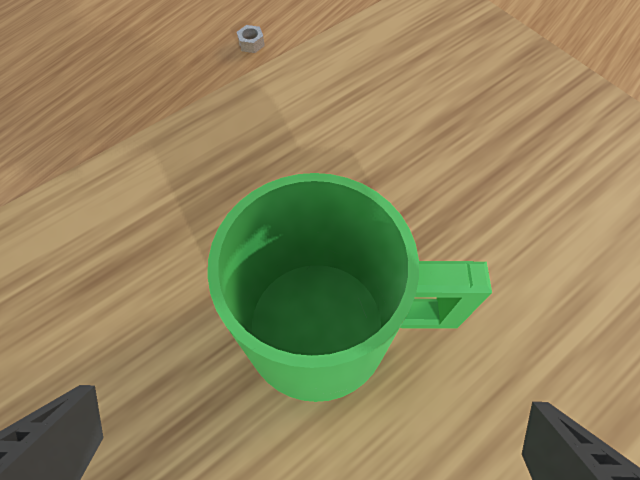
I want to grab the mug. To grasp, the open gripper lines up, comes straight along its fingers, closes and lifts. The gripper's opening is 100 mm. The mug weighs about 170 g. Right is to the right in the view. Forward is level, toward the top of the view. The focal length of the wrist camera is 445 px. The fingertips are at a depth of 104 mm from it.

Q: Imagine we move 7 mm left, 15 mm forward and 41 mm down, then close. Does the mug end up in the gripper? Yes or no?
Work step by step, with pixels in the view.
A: Open fingertips: [143, 376] and [444, 387]
Their height above the table: 59 mm
Way in: clear.
The fingers overlap it by 5 mm from their tips.
They only catch its edge, so the first finger pushes it aside.
Answer: No

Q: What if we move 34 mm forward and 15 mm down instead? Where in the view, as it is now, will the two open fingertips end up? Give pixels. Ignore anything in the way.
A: [147, 295] and [481, 306]

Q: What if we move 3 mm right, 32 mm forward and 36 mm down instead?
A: [175, 324] and [470, 333]
